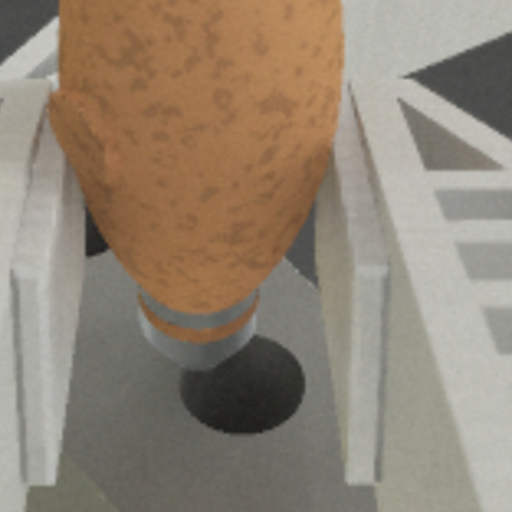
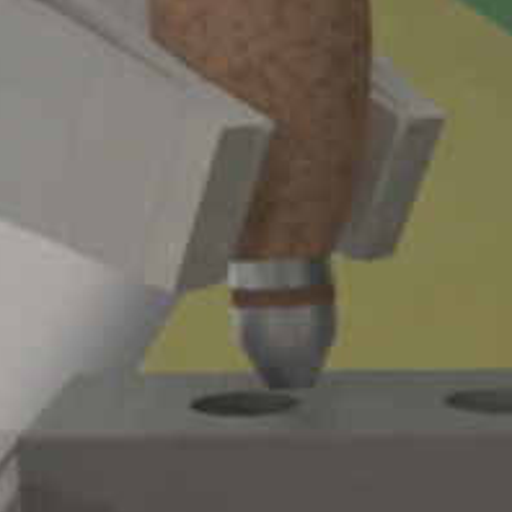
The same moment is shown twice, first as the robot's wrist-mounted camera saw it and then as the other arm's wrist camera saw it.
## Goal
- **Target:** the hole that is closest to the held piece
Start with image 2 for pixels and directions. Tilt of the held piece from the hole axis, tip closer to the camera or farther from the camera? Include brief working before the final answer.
If it were straight, the held piece would be seen about 78° from end-on
It's seen about 80° from end-on
Its back end leans 80 - 78 = 2° farther from the camera, so its tip points closer to the camera
Final answer: Closer
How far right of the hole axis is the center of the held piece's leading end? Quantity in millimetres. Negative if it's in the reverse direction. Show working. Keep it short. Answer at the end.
Tip at (291, 386), hole at (245, 403)
Gap along the axis ≈ 1.3 mm
Pushed straight in, it lands at (291, 400)
Its miss has a component of 46.4 px right
Scale that way ≈ 11.39 px/mm
Offset = 46.4 / 11.39 = 4.1 mm
Final answer: 4.1
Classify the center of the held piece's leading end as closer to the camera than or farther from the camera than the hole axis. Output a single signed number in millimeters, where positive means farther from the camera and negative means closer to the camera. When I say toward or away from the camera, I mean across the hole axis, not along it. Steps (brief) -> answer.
Image 2: tip at (291, 386), hole at (245, 403)
Image 1: tip at (198, 347), hole at (241, 383)
Let g be the gap along the axis, d the offset away from image 2's camera, and s the offset to the right in image 2
s ≈ 4.1 mm
In image 2 it looks 1.4 mm out along the axis: 0.98 g + 0.22 d = 1.4
In image 1 it looks -3.4 mm across the axis (right is positive): -0.73 d - 0.68 s = -3.4
Solving: g = 1.2 mm, d = 0.8 mm
Final answer: 0.8
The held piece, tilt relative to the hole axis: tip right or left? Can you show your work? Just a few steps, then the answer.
Tip at (291, 386)
30 mm back along its center line: (261, 25)
If it were straight, that would be at (282, 24)
The difference has a component of 20.7 px left
At about 12.23 px/mm, that's 20.7 / 12.23 = 1.7 mm
Its back end leans asin(1.7 / 30) = 3° that way, so its tip points right
Final answer: Right
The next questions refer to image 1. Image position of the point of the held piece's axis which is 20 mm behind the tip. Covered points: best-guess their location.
(199, 185)
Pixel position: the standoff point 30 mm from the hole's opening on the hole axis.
(248, 105)
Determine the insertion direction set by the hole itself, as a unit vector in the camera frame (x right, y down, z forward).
[0.00, 0.64, 0.77]
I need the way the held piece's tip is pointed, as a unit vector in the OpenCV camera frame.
[-0.01, 0.58, 0.81]
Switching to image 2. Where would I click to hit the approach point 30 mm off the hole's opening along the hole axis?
(232, 40)
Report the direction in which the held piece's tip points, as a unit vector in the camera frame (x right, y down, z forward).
[0.06, 0.96, 0.28]
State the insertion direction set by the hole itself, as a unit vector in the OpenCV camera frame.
[0.01, 0.95, 0.32]
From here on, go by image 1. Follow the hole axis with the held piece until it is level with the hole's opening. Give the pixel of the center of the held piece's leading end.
(198, 357)
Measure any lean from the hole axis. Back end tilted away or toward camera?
toward
